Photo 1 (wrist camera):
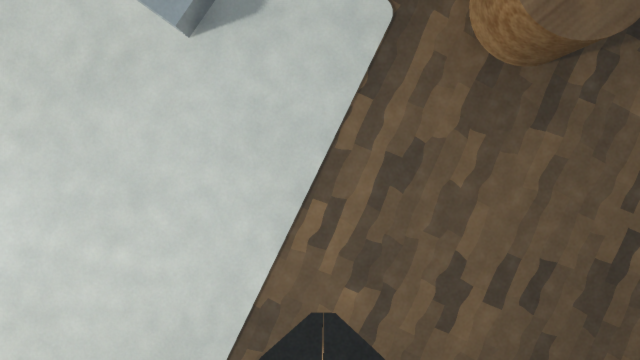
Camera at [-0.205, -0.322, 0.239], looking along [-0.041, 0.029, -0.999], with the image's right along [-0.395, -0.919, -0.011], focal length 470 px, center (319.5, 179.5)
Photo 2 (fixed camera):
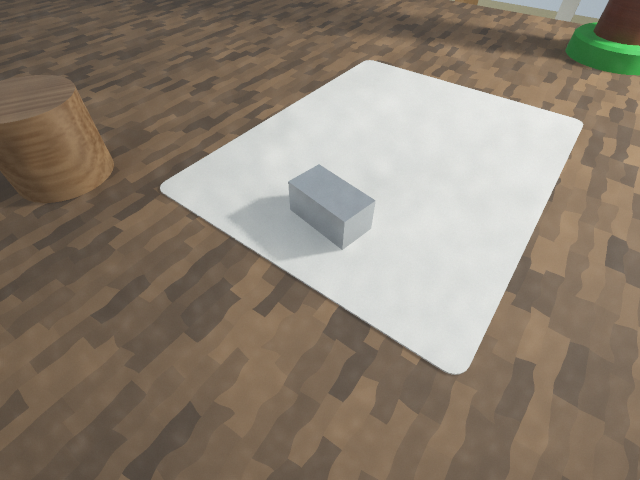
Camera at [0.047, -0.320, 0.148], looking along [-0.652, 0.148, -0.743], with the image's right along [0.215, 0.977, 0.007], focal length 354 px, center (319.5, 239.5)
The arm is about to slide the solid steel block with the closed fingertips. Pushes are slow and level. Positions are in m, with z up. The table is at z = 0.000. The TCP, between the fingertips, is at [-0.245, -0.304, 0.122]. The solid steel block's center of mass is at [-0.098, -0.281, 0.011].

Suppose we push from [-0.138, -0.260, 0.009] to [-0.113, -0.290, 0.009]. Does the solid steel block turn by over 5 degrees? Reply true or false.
true

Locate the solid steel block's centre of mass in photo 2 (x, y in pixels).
[330, 205]
